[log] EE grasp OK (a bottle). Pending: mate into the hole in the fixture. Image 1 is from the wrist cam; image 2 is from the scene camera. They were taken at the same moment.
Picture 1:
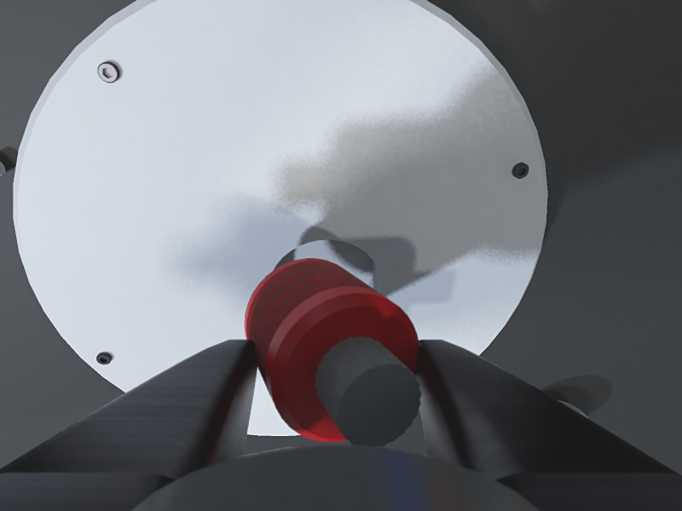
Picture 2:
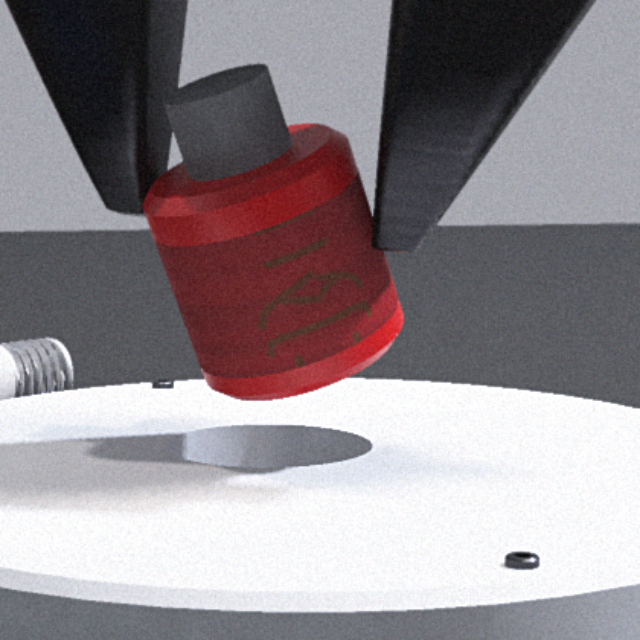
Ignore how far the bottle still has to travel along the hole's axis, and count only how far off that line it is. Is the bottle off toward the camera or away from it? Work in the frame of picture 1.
toward

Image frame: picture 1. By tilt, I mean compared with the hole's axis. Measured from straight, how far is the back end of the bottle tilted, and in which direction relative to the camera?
15°, toward the camera

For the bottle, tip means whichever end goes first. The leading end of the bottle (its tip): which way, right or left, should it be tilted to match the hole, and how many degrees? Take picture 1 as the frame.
Right, 16°

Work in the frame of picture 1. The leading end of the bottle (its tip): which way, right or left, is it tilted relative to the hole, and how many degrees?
Left, 16°

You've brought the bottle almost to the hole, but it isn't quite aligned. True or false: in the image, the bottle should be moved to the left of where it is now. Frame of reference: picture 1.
False
